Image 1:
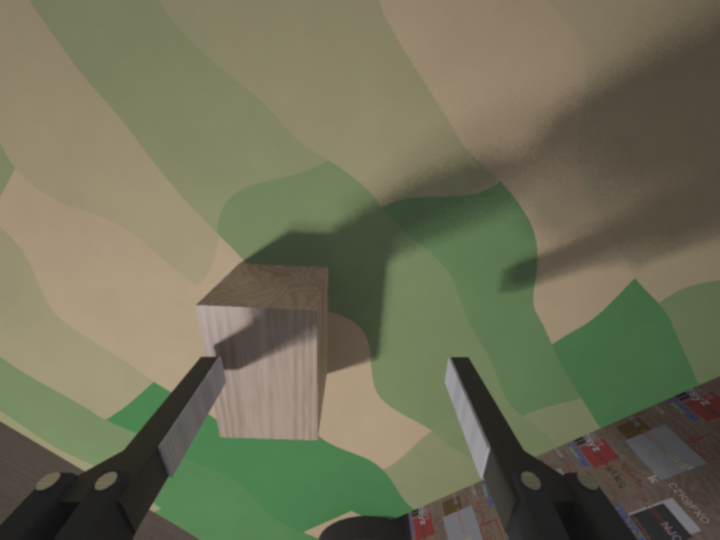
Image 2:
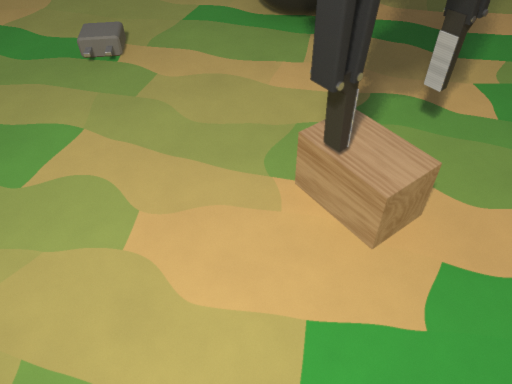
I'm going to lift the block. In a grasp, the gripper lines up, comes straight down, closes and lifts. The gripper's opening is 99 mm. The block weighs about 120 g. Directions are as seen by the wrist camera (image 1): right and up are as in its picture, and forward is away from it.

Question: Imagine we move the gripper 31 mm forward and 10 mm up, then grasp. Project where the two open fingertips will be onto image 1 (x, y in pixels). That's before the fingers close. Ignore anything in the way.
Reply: (250, 332) and (429, 333)

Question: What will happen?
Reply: A finger hits the block on the way in.
